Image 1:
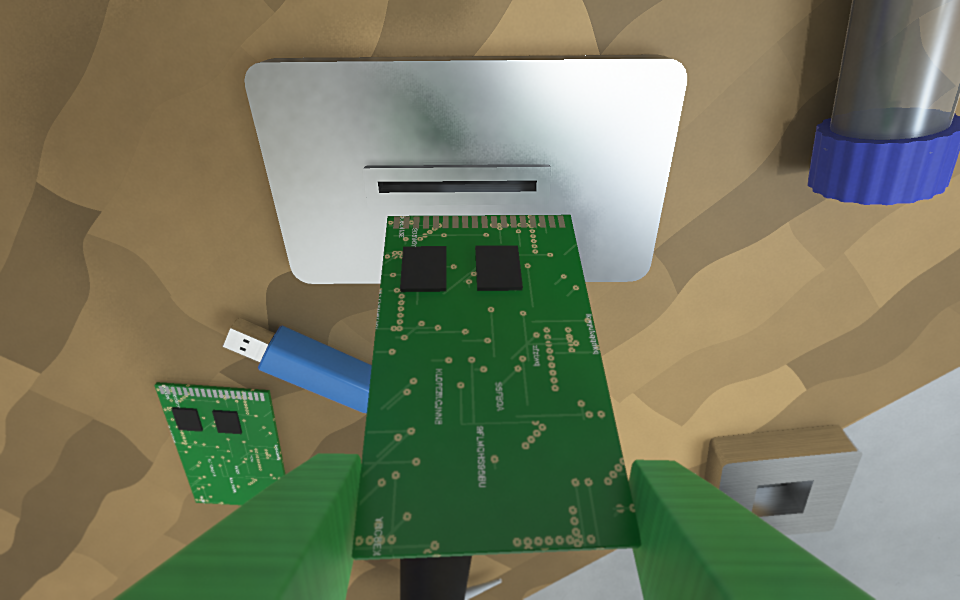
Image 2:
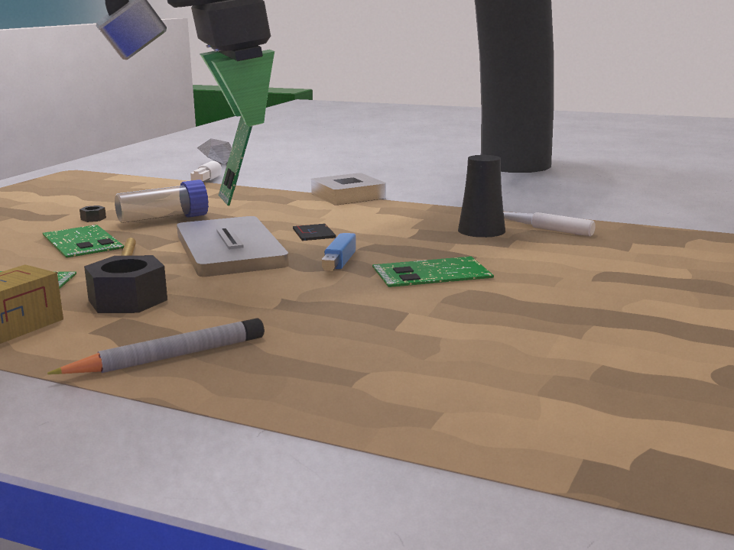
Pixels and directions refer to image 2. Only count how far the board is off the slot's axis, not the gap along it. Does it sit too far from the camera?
Yes.
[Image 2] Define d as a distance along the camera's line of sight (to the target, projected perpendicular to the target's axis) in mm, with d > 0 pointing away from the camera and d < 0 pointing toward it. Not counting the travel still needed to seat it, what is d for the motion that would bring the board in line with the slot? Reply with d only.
-5.6
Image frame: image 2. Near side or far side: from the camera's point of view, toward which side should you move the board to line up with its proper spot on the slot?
Near side
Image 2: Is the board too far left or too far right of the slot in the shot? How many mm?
Left, 2.1 mm
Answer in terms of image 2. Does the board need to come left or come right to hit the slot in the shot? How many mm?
Right, 2.1 mm
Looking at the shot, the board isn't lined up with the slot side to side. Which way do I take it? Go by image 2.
Right
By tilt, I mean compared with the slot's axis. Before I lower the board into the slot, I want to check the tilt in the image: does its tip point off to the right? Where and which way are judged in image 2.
No
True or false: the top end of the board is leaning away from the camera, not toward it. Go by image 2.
True
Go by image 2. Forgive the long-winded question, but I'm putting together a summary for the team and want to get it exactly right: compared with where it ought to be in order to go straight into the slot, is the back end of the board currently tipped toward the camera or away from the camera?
Away
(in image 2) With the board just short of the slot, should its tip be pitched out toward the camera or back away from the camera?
Back away from the camera
